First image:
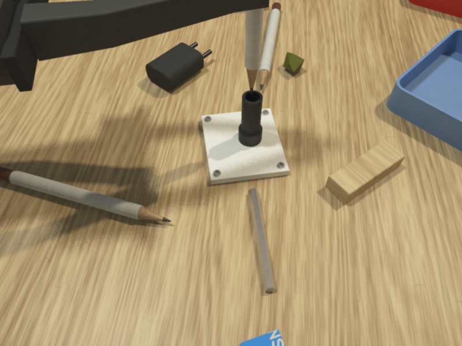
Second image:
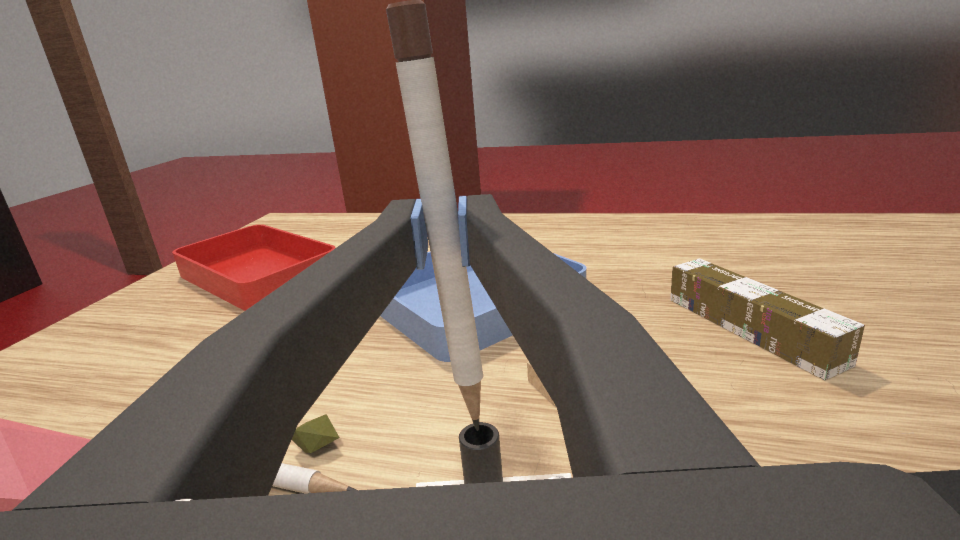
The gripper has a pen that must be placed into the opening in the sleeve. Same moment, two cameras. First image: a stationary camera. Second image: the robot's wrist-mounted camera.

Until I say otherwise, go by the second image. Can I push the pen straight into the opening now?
Not yet. Swing the pen's back end 3° to the right, pivoting on its bottom. Move the pen 0.9 mm further from the camera. Then slide it straight in.
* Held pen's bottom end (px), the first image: x=251, y=93
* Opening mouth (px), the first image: x=252, y=96
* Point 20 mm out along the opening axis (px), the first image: x=253, y=74
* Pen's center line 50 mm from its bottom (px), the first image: x=253, y=28
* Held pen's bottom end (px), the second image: x=477, y=429
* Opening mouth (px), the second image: x=478, y=434
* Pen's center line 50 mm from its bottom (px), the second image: x=457, y=311
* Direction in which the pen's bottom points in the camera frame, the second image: [0.13, 0.91, 0.39]
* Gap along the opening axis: 3.2 mm
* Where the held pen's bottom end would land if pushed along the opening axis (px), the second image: x=478, y=436
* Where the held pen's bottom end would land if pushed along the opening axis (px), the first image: x=251, y=96
